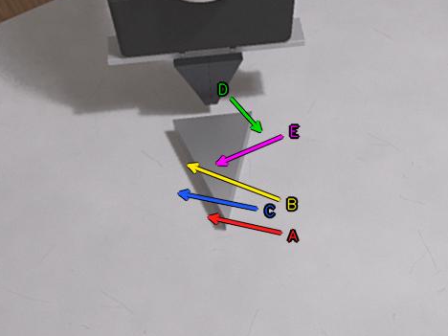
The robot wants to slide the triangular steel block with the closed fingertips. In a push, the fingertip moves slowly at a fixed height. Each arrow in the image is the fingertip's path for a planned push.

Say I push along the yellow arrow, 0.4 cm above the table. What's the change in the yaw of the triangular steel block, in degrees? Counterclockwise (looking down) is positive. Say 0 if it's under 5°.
-55

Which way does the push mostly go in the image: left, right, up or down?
left

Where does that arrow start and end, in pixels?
From (278, 199) to (189, 165)
